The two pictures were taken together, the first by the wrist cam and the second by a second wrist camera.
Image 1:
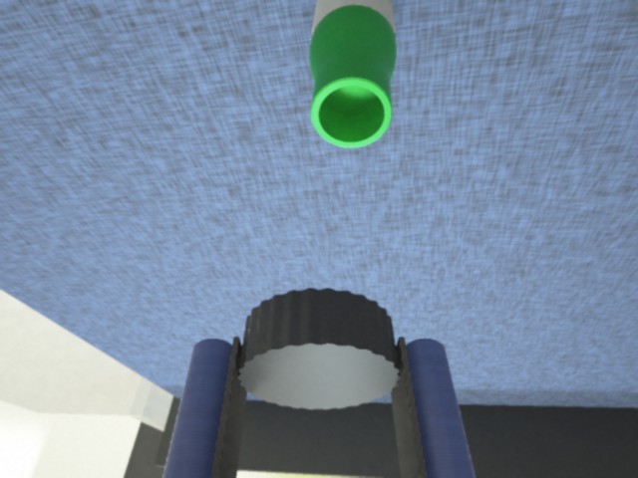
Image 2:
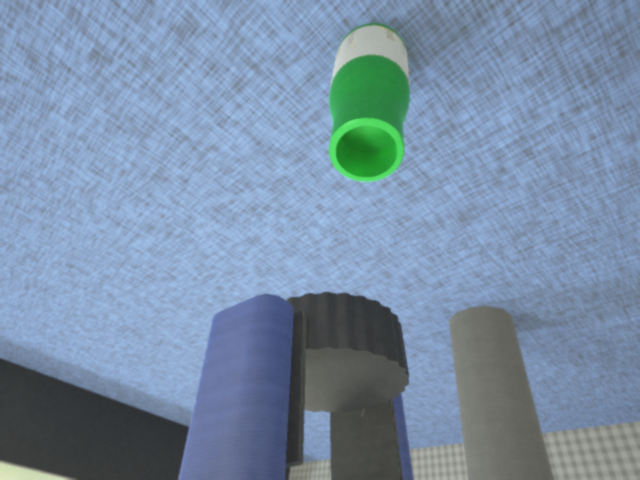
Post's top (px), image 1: [351, 116]
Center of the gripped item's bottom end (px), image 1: [318, 329]
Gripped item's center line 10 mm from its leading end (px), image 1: [318, 369]
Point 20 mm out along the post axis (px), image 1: [350, 153]
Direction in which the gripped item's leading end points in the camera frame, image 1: [0.00, -0.74, 0.67]
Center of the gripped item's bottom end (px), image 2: [328, 333]
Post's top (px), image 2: [366, 153]
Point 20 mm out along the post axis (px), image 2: [364, 186]
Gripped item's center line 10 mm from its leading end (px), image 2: [328, 372]
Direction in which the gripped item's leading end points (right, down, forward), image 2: [0.00, -0.74, 0.67]
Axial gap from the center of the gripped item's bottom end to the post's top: 81.0 mm
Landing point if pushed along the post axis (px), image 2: [348, 145]
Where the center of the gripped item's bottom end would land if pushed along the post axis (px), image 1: [332, 124]
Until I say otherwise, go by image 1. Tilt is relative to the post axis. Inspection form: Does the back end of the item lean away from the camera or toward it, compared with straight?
The back end leans 5° toward the camera.
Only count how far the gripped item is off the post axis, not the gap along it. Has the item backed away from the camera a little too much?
Yes
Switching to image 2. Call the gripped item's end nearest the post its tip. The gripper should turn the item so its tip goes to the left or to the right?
So the tip goes to the right.
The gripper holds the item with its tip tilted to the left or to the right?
The tip is tilted to the left.
